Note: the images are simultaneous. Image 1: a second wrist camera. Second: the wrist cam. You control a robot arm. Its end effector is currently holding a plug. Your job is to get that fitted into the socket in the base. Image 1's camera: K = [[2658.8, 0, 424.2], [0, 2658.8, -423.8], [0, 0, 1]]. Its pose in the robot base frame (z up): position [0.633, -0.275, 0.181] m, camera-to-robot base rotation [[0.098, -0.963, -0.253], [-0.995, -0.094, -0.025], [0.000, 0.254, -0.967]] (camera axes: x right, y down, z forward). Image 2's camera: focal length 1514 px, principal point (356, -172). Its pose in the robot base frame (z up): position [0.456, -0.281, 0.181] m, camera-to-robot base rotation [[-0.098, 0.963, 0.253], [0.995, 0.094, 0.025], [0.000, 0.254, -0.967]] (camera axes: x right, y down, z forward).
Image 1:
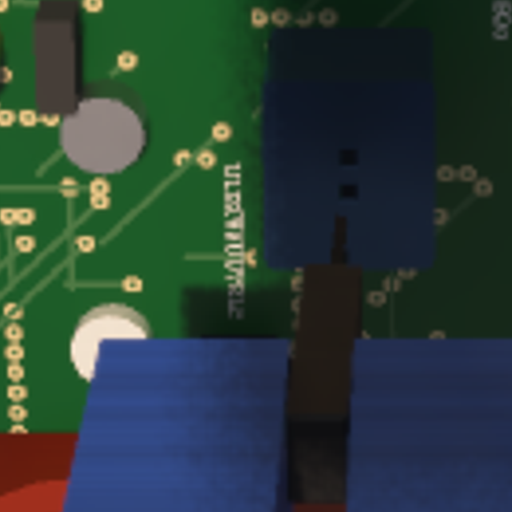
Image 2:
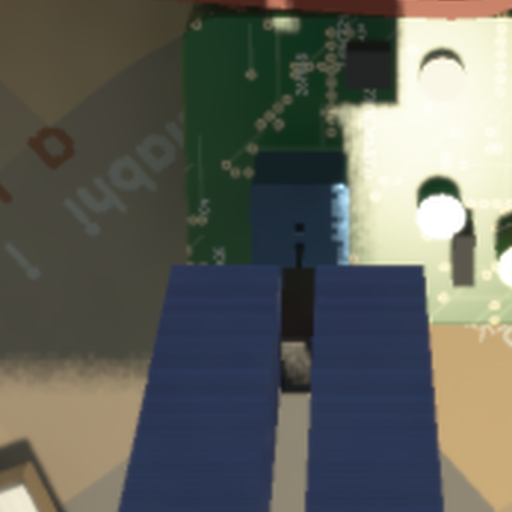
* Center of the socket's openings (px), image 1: (348, 176)
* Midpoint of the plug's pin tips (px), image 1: (341, 237)
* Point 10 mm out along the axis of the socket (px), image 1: (344, 250)
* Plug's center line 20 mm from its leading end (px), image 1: (320, 431)
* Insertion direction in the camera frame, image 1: [0.00, -0.25, 0.97]
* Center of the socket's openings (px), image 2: (299, 238)
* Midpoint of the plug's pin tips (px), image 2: (299, 260)
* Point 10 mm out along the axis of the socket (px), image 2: (296, 284)
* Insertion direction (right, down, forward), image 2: [0.00, -0.25, 0.97]
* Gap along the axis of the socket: 6.6 mm
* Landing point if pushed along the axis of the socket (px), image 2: (301, 231)
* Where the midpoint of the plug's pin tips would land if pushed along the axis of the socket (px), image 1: (344, 189)
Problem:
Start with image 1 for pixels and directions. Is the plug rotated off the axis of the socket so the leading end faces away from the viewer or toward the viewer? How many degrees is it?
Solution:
Toward, 4 degrees
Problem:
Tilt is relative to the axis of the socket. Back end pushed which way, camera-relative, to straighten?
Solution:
Toward the camera.
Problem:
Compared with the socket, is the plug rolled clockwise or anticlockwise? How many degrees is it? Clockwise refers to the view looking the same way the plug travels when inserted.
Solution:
0 degrees
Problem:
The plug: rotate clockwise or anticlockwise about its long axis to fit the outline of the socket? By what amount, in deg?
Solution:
0 degrees
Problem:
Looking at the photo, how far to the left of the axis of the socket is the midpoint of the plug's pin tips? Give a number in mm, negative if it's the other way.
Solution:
0.2
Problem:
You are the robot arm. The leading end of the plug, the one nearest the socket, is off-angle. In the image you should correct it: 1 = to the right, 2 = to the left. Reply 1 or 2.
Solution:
2
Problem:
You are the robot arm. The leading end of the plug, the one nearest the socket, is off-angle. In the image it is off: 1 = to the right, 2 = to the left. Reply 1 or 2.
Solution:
1
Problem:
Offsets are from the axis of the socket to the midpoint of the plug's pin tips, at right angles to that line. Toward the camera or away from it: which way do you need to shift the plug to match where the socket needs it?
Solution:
Toward
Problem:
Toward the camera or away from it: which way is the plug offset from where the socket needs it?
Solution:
Away
